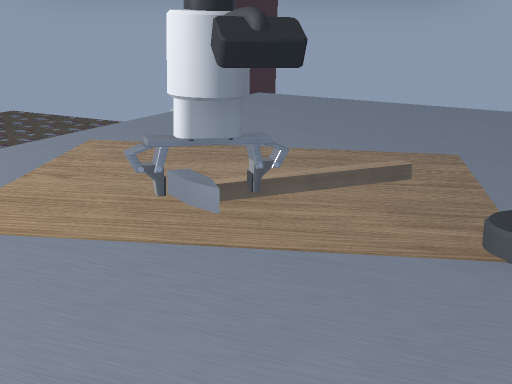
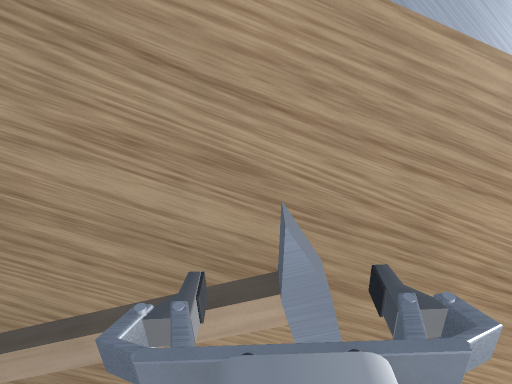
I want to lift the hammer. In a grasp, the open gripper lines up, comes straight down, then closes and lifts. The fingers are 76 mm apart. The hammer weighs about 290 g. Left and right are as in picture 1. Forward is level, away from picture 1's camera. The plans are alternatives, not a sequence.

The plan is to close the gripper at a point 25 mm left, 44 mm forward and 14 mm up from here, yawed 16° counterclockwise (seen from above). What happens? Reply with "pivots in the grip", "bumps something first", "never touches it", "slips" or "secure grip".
never touches it

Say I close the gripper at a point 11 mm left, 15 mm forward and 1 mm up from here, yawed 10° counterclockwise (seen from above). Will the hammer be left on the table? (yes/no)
yes

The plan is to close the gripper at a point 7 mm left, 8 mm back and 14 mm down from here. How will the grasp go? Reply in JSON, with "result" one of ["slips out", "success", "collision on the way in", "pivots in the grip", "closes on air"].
{"result": "collision on the way in"}

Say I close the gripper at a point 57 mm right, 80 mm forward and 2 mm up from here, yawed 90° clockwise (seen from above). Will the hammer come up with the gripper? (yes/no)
no

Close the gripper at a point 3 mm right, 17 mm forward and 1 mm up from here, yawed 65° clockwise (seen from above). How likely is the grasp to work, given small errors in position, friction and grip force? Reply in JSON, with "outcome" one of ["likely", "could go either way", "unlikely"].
{"outcome": "could go either way"}

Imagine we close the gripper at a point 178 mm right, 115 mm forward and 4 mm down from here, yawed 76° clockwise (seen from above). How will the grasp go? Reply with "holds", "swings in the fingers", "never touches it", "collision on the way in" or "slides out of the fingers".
swings in the fingers

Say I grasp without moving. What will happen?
It's held firmly, and lifts cleanly.
